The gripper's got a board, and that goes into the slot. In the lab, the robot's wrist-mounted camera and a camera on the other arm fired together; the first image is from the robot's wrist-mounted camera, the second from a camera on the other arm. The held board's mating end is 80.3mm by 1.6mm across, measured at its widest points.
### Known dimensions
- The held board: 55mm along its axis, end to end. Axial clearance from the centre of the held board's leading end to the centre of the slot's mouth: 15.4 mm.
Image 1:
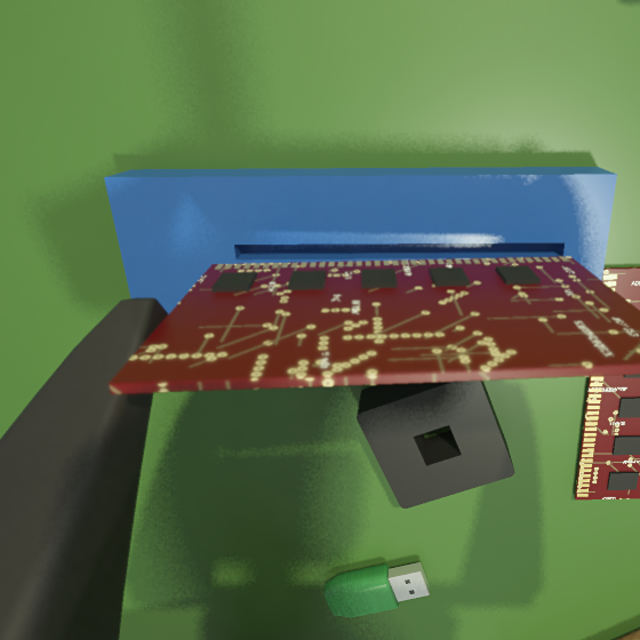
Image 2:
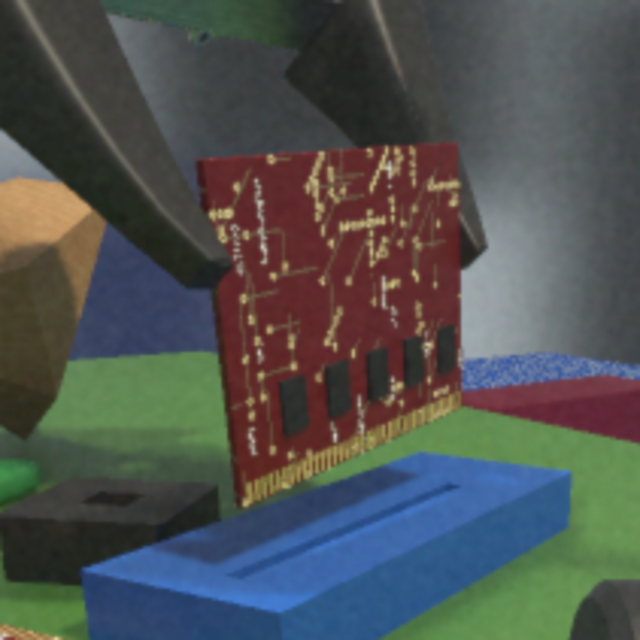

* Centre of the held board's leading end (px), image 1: [395, 263]
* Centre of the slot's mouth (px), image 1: [399, 251]
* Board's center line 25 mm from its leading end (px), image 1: [403, 301]
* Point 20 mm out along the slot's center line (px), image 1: [397, 275]
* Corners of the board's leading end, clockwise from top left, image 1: [220, 263], [562, 256], [561, 263], [221, 270]
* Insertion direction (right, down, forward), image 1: [0.00, -0.41, 0.91]
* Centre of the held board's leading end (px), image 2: [365, 450]
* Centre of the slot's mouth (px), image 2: [359, 524]
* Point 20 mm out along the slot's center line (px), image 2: [357, 427]
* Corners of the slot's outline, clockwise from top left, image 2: [223, 575], [446, 483], [461, 485], [241, 579]
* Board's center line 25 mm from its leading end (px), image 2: [357, 322]
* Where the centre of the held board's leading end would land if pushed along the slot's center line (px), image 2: [366, 524]
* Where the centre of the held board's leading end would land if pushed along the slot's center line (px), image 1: [396, 245]

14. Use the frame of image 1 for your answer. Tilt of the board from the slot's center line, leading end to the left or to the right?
Left

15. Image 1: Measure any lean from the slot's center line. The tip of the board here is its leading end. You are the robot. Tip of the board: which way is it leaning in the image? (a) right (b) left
b

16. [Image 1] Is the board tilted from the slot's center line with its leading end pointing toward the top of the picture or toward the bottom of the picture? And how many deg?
0°

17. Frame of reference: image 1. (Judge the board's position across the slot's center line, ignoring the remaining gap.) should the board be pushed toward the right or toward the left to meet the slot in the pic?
toward the right

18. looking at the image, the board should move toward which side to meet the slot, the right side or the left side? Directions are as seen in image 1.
the right side

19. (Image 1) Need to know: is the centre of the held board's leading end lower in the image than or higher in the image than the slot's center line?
Higher

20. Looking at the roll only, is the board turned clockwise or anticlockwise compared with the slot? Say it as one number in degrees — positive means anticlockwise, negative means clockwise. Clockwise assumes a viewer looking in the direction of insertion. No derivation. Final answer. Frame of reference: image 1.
0
